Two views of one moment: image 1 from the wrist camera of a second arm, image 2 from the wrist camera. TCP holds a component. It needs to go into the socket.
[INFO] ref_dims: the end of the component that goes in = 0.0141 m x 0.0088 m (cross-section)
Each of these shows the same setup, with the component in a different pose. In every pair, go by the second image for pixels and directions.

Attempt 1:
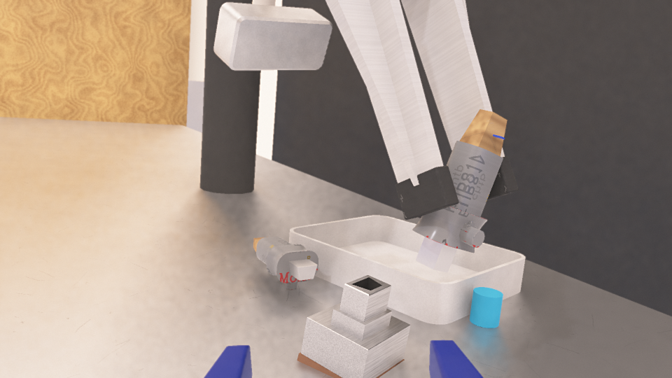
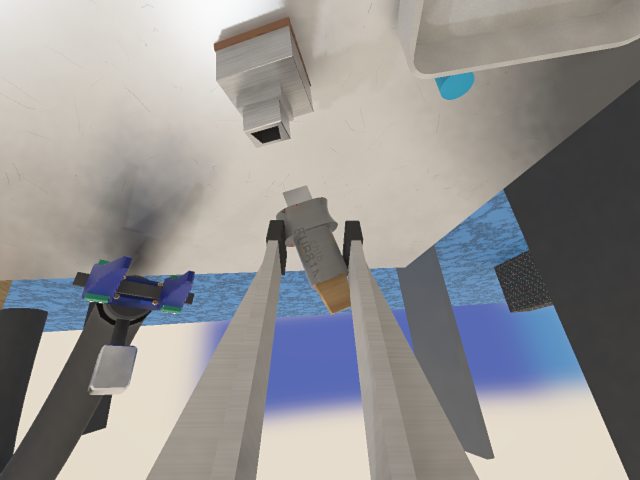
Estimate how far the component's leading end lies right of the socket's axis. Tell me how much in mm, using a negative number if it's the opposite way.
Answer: 11.2
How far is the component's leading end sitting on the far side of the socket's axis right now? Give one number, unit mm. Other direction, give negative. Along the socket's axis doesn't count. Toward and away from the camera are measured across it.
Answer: 25.2

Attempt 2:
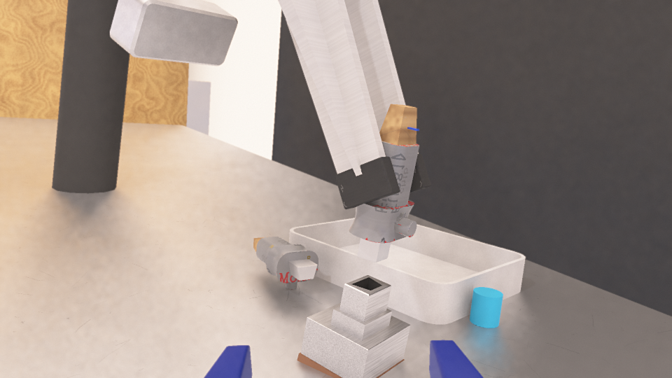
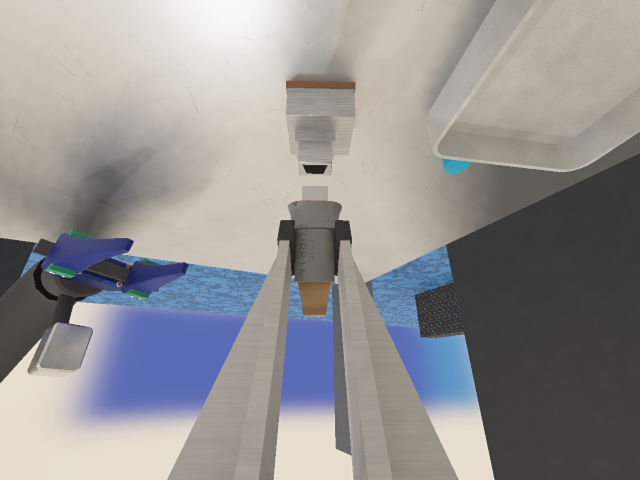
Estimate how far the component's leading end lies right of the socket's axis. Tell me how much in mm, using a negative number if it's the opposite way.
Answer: 0.0
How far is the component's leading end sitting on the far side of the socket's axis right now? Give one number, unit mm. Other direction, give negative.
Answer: 0.0

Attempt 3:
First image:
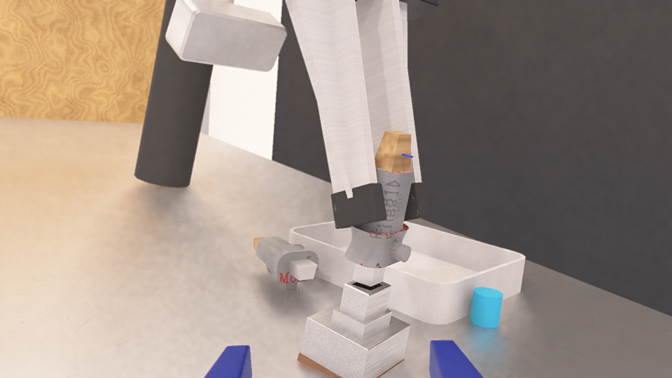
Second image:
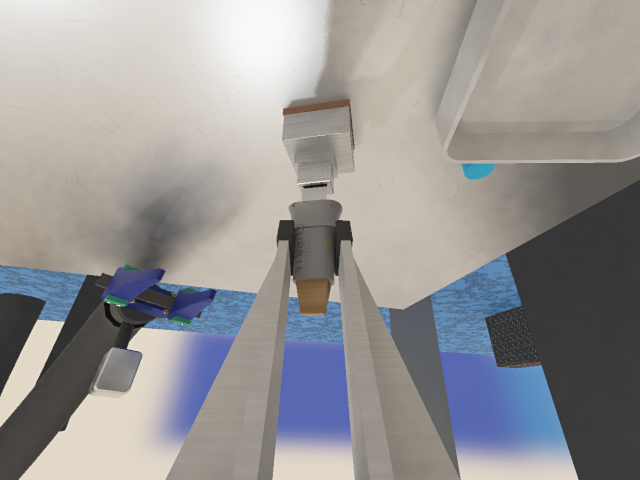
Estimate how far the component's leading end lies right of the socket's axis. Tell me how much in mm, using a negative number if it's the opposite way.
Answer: 0.0
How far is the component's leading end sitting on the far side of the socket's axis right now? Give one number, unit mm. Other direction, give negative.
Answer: -0.1

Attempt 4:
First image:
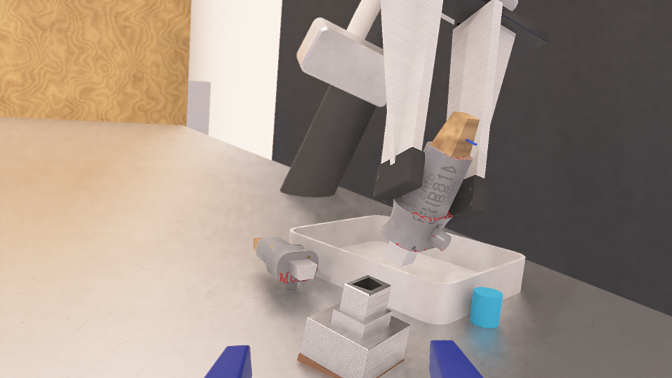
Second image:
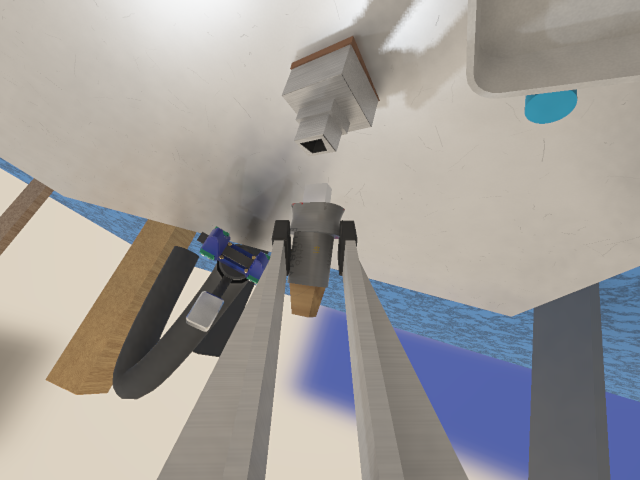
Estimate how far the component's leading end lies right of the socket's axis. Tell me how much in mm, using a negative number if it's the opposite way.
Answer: 8.9
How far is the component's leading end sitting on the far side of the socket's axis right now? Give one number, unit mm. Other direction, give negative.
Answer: 8.7

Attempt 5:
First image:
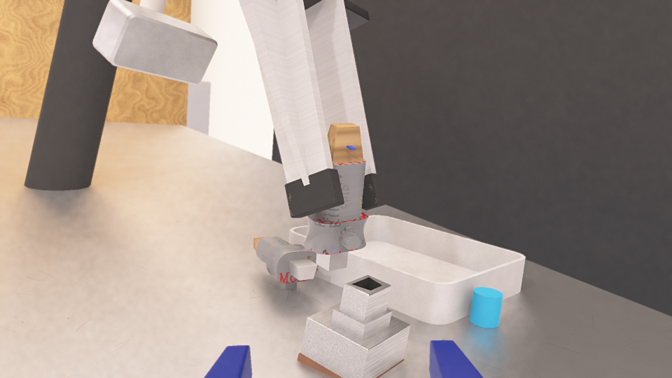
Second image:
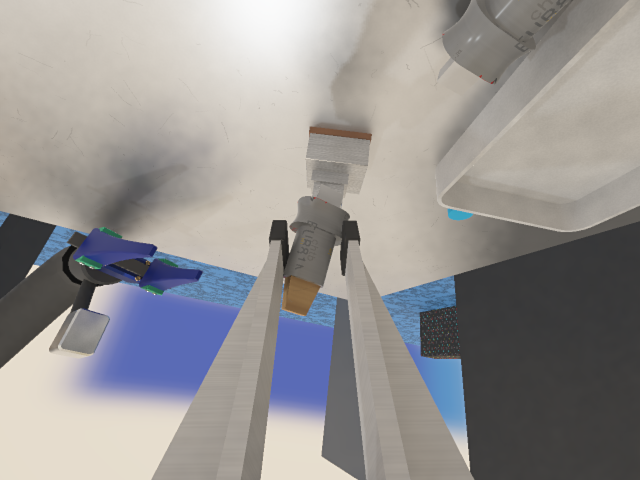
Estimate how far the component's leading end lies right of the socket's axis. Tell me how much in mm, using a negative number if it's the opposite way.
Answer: 0.4
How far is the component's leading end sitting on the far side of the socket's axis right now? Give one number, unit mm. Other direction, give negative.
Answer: -21.2
